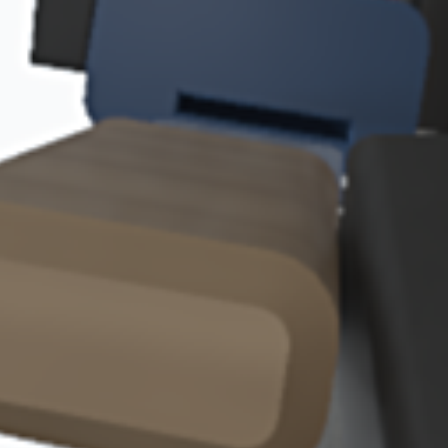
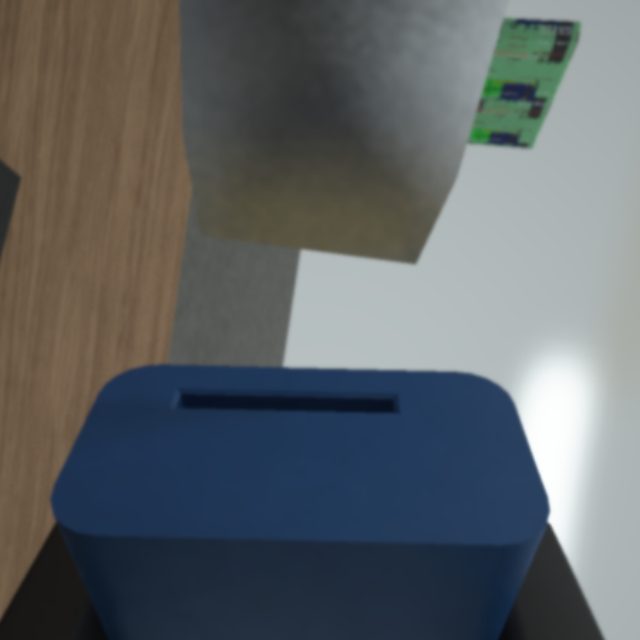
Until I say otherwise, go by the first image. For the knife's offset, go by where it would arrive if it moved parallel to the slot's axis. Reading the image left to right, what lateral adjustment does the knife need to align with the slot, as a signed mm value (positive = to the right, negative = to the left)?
+2.6 mm
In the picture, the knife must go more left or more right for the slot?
More right
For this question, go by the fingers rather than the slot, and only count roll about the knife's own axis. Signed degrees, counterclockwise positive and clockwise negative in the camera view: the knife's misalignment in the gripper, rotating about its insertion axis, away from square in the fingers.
-9°
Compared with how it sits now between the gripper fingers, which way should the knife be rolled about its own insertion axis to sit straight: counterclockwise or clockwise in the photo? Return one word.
counterclockwise
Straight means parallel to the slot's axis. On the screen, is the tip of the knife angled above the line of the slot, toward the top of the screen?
No
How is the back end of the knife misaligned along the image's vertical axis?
Tilted up
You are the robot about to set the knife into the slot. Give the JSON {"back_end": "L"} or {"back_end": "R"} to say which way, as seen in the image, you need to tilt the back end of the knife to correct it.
{"back_end": "R"}
